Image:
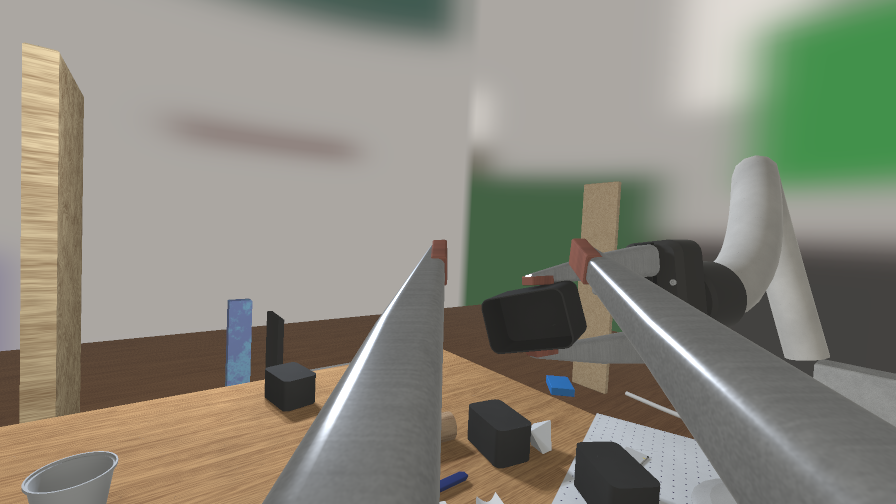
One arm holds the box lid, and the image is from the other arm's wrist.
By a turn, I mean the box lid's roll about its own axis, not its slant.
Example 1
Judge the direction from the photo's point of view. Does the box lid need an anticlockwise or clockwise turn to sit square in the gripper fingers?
clockwise
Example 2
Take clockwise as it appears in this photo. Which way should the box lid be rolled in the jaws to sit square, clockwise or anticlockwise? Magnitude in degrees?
8.8° clockwise
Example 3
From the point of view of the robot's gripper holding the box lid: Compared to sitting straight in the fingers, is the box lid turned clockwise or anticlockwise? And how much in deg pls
8.8° clockwise
